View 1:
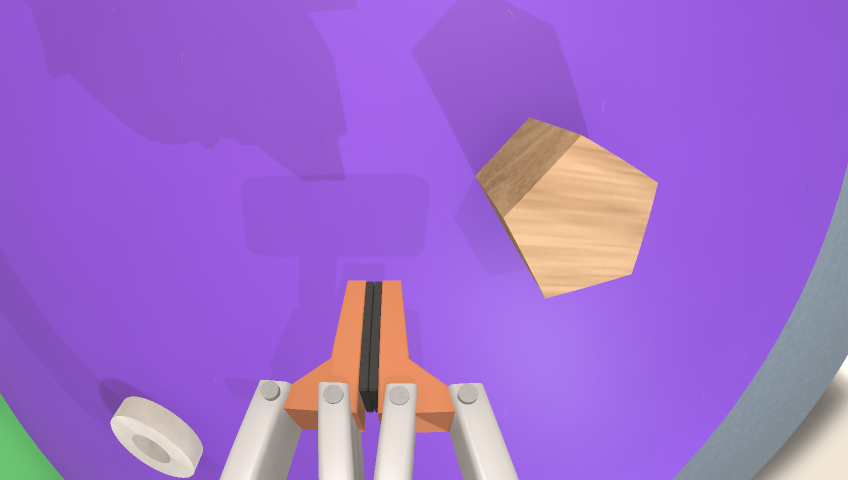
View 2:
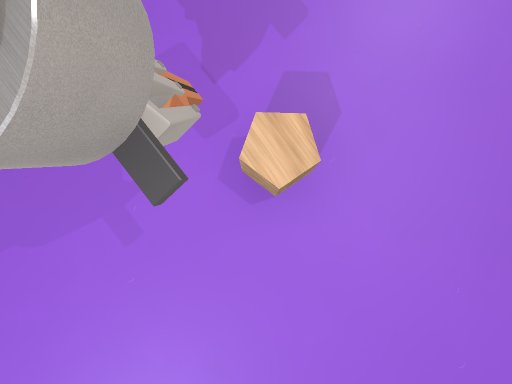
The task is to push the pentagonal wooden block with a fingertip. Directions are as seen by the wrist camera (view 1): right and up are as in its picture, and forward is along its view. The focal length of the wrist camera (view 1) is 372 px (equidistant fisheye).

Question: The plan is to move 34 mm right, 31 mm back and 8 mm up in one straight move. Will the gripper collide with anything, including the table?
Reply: No.

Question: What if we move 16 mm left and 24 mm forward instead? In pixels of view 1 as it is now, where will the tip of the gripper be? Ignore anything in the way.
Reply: (340, 287)

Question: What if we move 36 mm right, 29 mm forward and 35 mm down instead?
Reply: (479, 372)

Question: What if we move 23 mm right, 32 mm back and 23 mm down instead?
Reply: (463, 420)

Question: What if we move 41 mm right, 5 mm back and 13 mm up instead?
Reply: (518, 253)

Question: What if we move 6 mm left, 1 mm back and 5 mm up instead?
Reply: (356, 281)

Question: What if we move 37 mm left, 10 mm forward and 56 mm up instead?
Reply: (276, 128)
